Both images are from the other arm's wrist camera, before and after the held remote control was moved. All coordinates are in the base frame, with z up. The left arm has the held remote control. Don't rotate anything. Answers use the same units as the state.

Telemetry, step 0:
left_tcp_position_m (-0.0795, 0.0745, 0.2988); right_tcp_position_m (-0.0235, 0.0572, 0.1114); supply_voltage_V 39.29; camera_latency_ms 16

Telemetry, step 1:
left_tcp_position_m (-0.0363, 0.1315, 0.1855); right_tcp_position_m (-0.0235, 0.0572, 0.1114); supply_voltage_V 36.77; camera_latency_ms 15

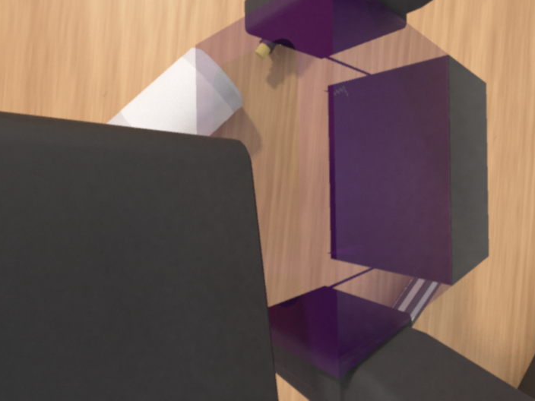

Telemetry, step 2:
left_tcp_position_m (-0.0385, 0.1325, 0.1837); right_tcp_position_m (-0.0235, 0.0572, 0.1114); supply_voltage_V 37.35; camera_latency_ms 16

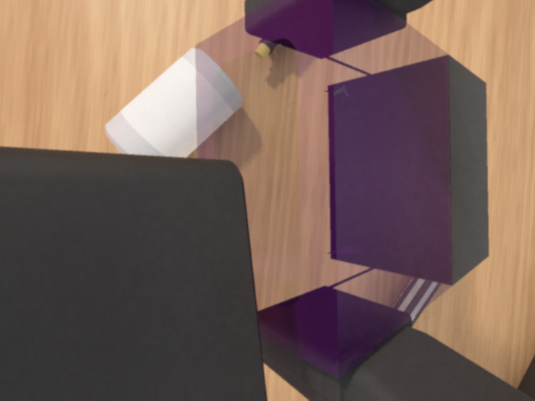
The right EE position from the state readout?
(-0.0235, 0.0572, 0.1114)
